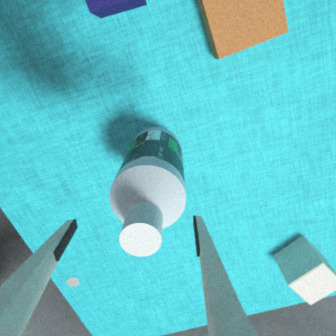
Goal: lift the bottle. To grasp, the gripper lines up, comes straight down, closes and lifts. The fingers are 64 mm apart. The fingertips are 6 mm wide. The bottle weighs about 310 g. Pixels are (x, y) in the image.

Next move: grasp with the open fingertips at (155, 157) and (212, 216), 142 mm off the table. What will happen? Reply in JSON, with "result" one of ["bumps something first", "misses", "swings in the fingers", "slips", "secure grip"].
{"result": "misses"}
